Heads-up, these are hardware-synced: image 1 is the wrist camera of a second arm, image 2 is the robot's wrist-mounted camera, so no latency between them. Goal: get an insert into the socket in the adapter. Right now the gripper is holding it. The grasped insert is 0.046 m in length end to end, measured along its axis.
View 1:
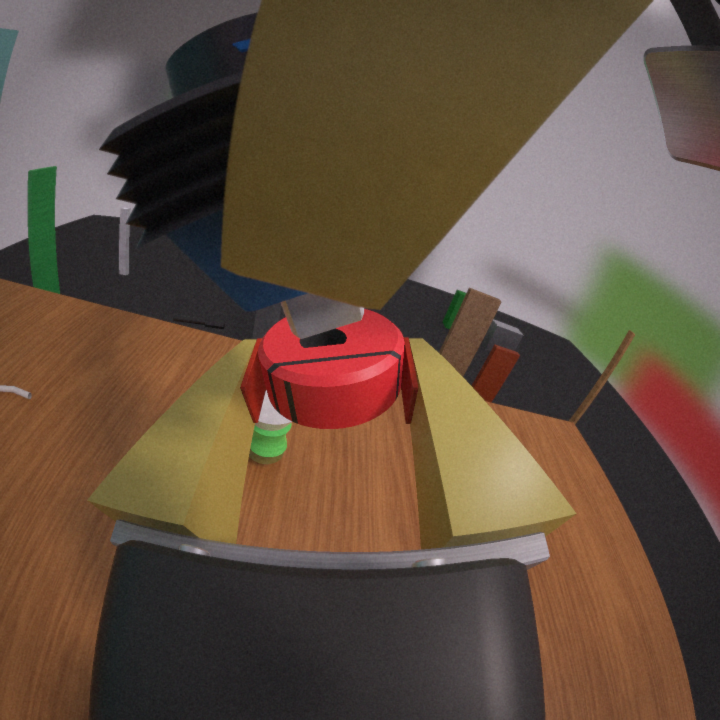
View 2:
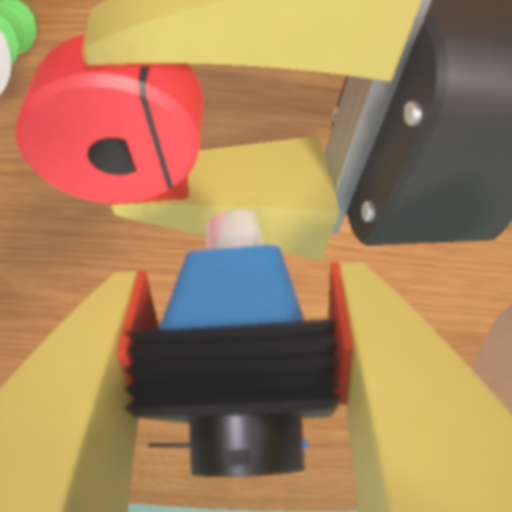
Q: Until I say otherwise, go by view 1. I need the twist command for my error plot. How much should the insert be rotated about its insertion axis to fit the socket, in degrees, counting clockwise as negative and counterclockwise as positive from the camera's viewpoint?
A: -4°
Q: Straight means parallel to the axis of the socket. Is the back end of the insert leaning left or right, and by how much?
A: Left, 11°
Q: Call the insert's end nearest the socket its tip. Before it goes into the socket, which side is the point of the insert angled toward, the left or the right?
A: It's angled toward the right.
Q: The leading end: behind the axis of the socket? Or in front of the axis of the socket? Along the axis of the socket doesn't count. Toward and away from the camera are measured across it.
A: in front
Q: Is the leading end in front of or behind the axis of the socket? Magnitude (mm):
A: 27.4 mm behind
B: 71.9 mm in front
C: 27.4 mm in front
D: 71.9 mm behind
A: C
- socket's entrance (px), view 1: (323, 338)
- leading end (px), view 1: (327, 320)
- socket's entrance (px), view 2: (115, 157)
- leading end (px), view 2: (239, 223)
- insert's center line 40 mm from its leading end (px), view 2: (246, 439)
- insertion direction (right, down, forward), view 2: [-0.04, -0.90, 0.43]
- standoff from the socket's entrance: 19.8 mm
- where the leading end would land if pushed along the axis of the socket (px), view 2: (240, 146)
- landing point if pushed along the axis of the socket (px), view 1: (334, 407)
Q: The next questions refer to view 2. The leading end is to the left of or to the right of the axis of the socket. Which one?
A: right
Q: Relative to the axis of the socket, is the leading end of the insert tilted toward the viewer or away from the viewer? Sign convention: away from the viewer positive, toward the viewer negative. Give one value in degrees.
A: -10
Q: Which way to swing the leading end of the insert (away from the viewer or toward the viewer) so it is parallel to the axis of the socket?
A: away
